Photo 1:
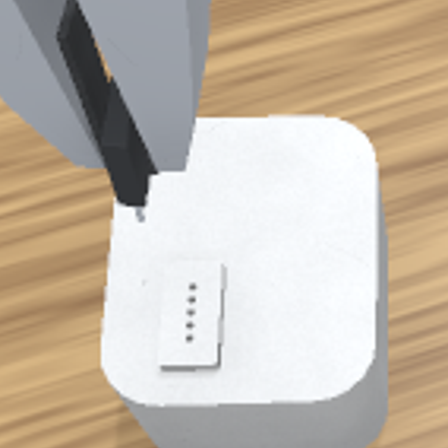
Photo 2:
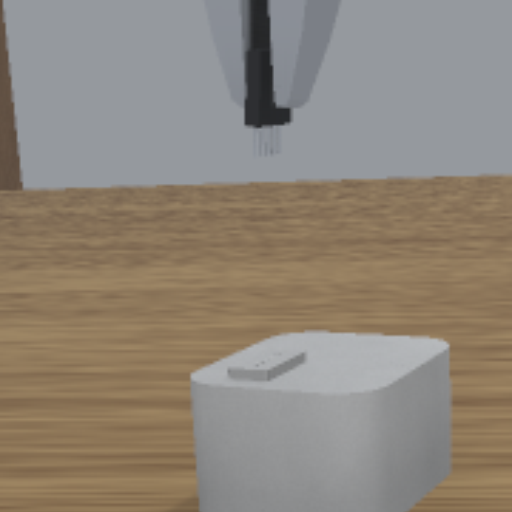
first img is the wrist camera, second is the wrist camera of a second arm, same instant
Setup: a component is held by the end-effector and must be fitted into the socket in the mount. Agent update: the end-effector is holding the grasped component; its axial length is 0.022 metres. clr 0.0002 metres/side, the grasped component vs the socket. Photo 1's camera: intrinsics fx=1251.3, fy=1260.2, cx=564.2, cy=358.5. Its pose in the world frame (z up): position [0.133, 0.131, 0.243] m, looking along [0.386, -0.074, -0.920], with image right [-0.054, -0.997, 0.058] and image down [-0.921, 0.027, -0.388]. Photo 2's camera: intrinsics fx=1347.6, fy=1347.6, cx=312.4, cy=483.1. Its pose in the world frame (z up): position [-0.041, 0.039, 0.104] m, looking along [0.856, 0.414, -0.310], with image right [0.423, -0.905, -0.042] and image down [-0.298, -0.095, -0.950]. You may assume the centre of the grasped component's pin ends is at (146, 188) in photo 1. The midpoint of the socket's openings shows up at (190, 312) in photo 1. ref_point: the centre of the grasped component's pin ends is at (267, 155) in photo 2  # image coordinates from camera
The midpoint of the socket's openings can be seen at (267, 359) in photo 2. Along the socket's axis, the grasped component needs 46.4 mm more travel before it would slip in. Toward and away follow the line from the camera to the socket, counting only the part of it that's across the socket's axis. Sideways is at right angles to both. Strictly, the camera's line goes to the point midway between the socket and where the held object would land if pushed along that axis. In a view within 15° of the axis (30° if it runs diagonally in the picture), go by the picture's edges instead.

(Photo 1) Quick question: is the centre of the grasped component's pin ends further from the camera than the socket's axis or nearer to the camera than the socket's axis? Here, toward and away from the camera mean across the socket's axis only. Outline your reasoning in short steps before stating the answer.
Photo 1: bottom at (146, 188), socket at (190, 312)
Photo 2: bottom at (267, 155), socket at (267, 359)
Let g be the gap along the axis, d the offset away from photo 1's camera, and s the offset to the right in photo 1
s ≈ 2.4 mm
In photo 1 it looks 18.6 mm out along the axis: 0.47 g + 0.88 d - 0.01 s = 18.6
In photo 2 it looks 44.5 mm out along the axis: 0.98 g + 0.22 d = 44.5
Solving: g = 46.2 mm, d = -3.5 mm
=> nearer
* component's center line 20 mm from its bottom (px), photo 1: (123, 110)
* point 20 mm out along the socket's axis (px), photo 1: (164, 260)
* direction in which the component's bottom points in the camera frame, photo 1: [-0.15, 0.39, 0.91]
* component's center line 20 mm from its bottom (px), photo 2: (270, 60)
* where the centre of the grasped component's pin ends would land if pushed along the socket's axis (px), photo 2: (277, 362)
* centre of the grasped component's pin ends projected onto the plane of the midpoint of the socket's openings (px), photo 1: (211, 322)
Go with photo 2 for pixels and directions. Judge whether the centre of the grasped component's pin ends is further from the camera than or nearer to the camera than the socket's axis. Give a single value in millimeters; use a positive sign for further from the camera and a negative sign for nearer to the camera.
-3.5
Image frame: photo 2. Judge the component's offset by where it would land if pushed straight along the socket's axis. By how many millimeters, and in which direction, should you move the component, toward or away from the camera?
3.5 mm away from the camera
